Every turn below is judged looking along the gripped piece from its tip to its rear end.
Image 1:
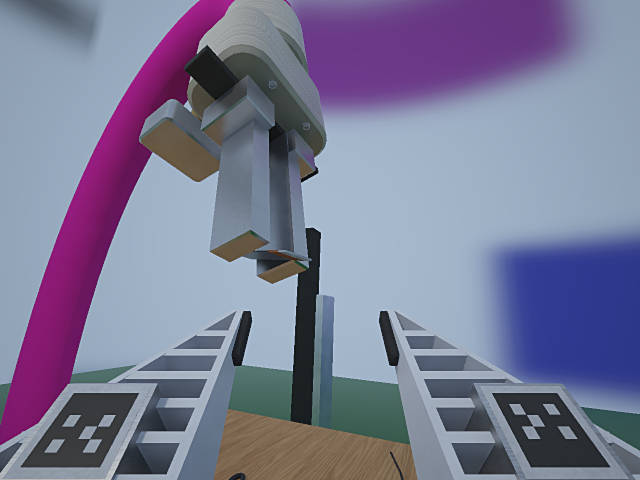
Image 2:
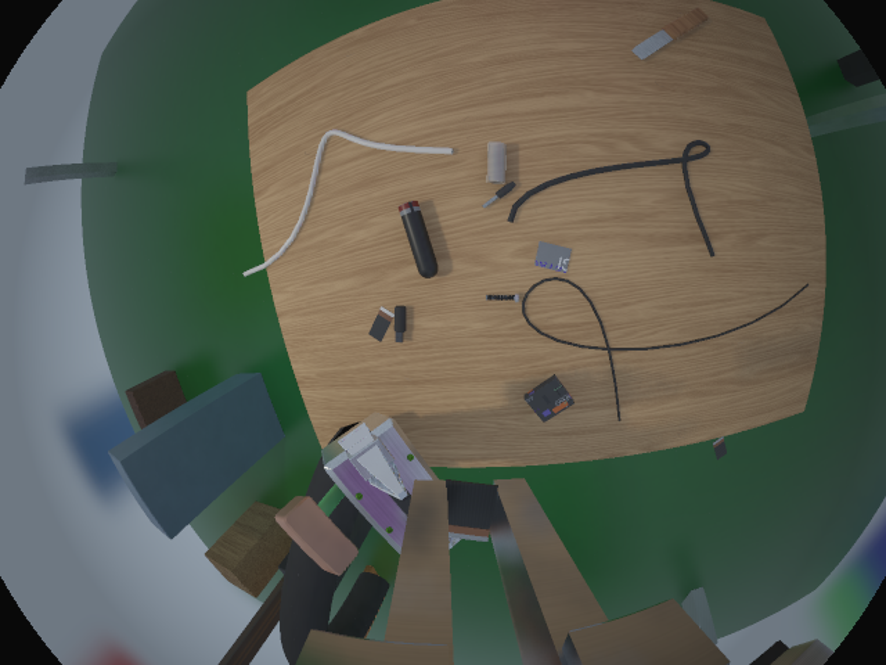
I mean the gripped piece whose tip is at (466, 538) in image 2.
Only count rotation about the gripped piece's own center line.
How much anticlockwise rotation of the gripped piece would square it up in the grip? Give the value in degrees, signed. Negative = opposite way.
-11

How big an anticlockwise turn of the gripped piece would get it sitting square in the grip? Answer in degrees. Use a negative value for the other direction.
-11
